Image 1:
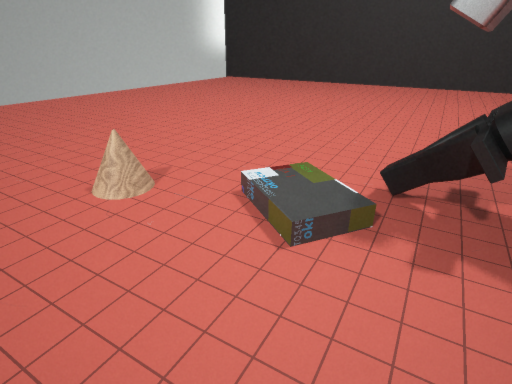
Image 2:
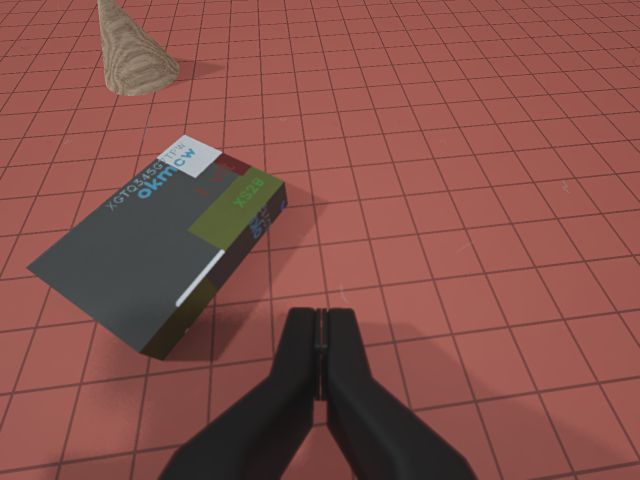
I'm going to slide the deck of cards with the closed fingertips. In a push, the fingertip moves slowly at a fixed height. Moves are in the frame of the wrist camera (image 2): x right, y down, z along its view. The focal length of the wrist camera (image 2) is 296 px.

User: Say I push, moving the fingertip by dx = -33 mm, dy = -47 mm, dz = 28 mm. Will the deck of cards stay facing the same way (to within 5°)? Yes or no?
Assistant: No

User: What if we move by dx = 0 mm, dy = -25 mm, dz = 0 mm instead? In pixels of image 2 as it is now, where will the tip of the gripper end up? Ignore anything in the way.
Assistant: (321, 260)
